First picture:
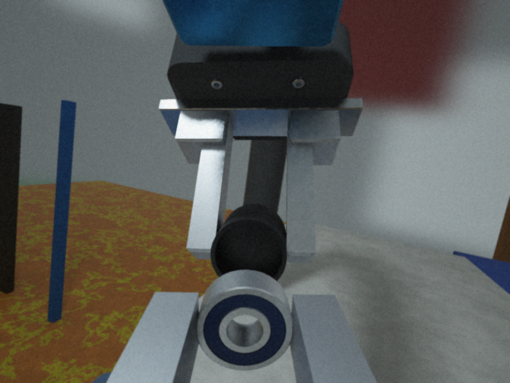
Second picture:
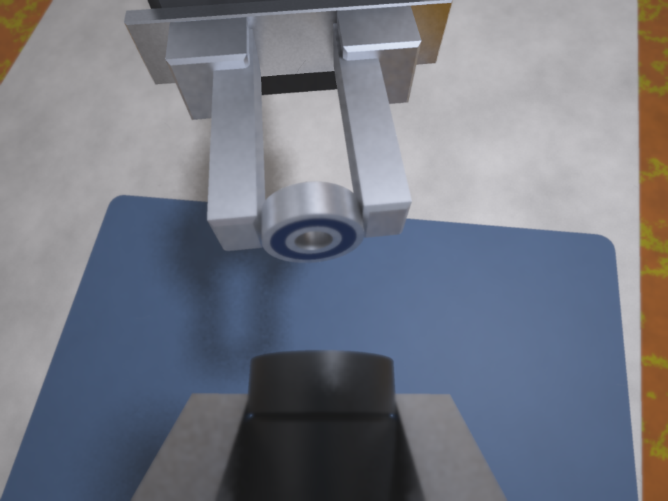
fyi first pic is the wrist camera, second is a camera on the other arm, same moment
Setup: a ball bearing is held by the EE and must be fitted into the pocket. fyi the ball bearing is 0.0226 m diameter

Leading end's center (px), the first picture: [245, 309]
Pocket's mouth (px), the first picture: [248, 256]
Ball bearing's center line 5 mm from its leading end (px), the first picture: [245, 322]
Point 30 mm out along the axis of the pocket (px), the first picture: [234, 305]
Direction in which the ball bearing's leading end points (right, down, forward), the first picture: [-0.02, -0.24, 0.97]
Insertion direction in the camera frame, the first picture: [0.09, -0.19, 0.98]
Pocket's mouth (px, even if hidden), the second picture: [322, 362]
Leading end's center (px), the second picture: [313, 240]
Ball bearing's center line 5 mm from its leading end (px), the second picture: [311, 221]
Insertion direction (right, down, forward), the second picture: [0.00, 0.92, -0.40]
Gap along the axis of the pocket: 26.5 mm
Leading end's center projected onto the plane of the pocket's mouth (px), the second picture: [310, 364]
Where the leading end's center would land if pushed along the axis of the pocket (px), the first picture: [254, 265]
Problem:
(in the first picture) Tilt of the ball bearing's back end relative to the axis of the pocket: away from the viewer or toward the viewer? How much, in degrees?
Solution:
2° away
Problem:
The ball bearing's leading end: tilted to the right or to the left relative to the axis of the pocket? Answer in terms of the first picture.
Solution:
Left
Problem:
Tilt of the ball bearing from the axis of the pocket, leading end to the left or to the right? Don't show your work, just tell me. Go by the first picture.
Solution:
Left
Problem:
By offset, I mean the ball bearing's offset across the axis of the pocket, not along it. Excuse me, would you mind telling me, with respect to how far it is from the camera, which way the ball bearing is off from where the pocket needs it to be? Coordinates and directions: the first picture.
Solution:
Too far from the camera
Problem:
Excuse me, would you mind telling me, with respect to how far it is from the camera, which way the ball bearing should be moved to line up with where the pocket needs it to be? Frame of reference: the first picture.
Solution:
Nearer the camera
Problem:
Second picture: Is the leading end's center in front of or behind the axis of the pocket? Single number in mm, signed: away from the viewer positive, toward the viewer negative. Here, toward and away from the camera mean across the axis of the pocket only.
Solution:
3.2
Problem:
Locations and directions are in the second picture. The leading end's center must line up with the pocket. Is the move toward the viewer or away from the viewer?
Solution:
Toward
